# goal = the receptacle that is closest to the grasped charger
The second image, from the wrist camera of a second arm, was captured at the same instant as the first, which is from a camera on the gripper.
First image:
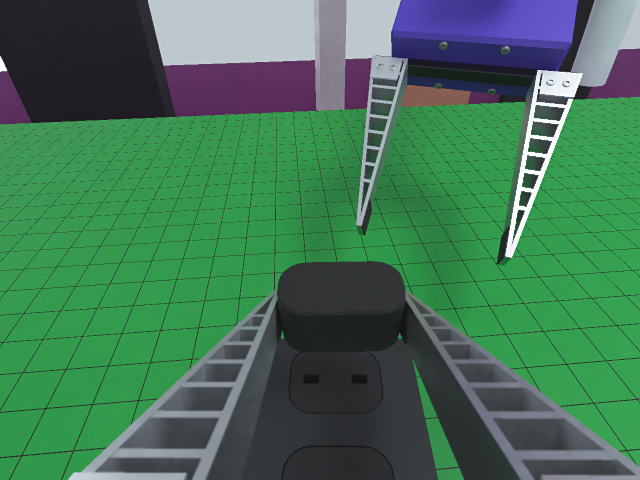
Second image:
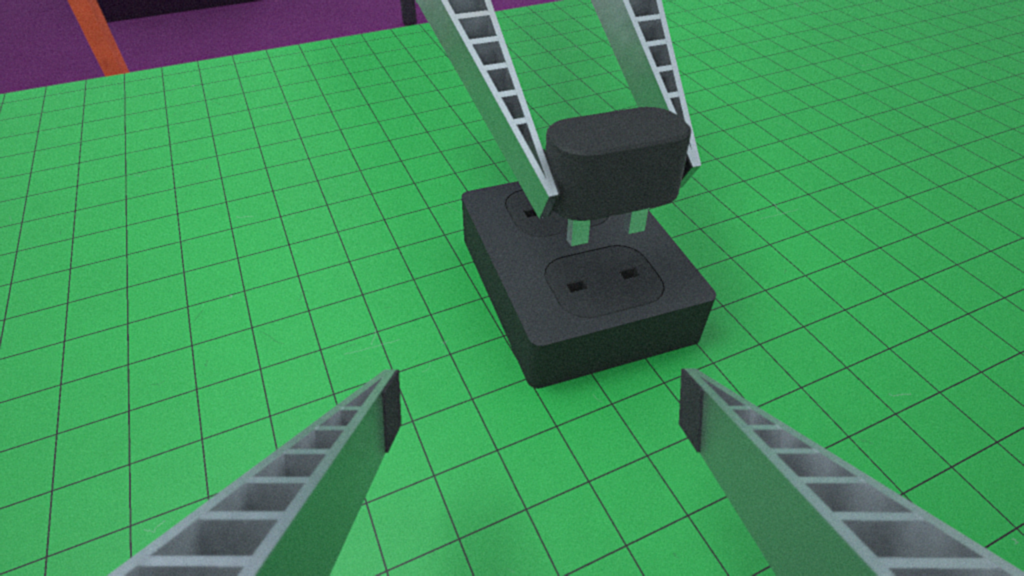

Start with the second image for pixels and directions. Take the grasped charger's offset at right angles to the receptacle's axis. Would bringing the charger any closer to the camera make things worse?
Yes
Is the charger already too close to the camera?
Yes
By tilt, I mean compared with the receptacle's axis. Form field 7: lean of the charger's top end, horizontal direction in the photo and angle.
Left, 2°
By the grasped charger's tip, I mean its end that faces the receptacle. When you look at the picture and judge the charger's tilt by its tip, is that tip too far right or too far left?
The tip is too far right.
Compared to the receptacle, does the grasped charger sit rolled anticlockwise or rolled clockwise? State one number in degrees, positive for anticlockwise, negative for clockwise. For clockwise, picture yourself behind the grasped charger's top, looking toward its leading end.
0
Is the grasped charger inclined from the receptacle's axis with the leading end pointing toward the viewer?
yes
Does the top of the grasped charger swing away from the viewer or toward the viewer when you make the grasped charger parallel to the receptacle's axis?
toward
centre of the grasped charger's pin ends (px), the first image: (340, 349)
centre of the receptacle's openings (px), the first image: (335, 378)
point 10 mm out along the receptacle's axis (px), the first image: (335, 365)
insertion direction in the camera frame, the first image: [0.02, 0.80, 0.60]
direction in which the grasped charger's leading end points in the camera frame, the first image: [0.03, 0.75, 0.67]
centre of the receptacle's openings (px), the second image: (603, 279)
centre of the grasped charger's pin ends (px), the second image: (605, 236)
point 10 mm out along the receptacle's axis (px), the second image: (607, 259)
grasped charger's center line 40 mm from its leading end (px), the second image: (619, 130)
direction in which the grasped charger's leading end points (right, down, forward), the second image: [0.00, 0.76, 0.65]
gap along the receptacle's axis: 21.6 mm
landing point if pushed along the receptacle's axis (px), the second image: (598, 280)
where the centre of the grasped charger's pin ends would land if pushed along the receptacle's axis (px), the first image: (339, 379)
